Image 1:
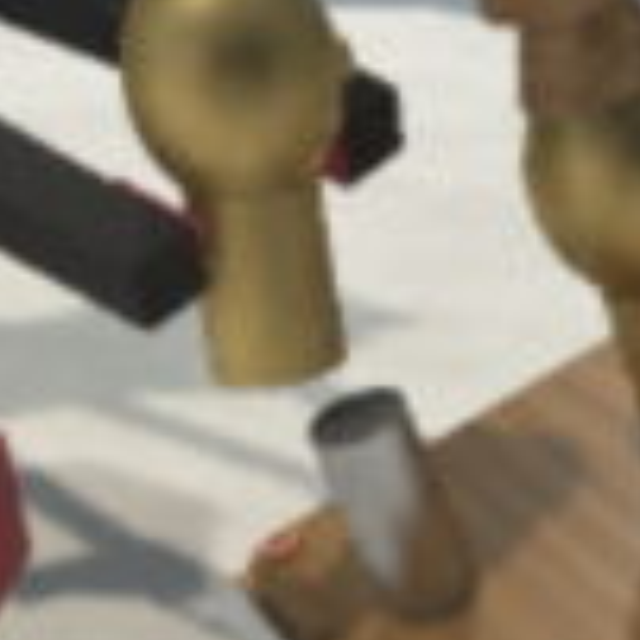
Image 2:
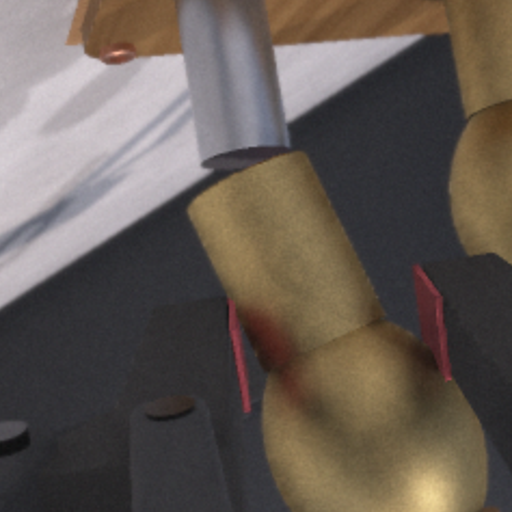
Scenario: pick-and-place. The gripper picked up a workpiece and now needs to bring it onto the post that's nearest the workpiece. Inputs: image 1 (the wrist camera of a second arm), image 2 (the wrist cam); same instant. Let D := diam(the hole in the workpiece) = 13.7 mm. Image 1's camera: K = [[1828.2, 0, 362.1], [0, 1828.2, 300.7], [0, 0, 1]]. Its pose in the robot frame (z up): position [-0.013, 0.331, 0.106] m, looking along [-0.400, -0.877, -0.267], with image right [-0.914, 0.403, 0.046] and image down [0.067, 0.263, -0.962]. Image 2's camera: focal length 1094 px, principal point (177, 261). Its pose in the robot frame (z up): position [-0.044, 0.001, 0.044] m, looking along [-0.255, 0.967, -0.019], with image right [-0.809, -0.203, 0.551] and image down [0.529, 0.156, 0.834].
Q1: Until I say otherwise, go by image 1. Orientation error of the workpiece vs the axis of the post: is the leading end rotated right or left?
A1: left

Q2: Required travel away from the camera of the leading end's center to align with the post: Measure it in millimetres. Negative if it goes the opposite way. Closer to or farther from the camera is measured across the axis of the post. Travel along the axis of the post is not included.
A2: -9.3

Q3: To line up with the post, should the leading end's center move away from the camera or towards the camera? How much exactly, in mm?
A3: towards, 9.3 mm

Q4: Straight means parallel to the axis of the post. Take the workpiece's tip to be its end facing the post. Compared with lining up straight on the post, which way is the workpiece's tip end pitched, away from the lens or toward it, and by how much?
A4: Toward the lens, 9°

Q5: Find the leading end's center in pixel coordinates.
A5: (280, 368)

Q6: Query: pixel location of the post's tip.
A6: (356, 416)

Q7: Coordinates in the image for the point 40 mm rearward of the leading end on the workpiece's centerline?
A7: (227, 42)

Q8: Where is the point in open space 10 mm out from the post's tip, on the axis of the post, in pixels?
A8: (326, 346)

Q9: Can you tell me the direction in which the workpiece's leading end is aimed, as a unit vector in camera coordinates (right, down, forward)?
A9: [0.14, 0.96, 0.25]

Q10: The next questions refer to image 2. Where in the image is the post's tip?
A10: (245, 158)

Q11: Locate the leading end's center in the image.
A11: (245, 181)

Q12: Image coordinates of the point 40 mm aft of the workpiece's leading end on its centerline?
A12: (386, 470)

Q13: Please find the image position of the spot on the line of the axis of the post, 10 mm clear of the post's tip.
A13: (257, 228)

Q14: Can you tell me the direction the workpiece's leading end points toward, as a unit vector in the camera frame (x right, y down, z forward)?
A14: [-0.42, -0.89, 0.15]

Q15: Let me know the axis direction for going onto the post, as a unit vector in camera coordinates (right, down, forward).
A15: [-0.15, -0.98, 0.13]

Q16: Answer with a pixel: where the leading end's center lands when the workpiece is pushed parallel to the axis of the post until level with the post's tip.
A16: (239, 141)

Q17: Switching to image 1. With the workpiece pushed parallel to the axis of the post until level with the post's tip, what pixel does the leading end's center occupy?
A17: (296, 404)
